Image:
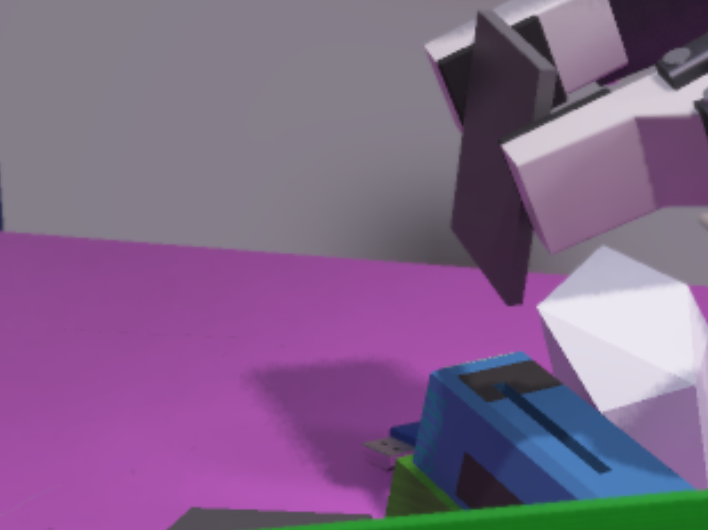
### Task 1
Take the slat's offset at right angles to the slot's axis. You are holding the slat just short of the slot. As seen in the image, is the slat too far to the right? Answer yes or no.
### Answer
No
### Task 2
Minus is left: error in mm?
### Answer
-18.5 mm
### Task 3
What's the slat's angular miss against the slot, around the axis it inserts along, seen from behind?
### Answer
19 degrees clockwise
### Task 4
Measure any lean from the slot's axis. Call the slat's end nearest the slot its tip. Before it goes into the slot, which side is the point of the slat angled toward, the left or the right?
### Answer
It's angled toward the right.
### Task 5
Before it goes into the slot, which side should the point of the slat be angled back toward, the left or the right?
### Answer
It should be angled back toward the left.
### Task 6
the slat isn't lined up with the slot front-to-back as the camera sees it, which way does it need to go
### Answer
back, away from the camera
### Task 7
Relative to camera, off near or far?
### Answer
Near
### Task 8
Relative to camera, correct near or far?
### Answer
Far
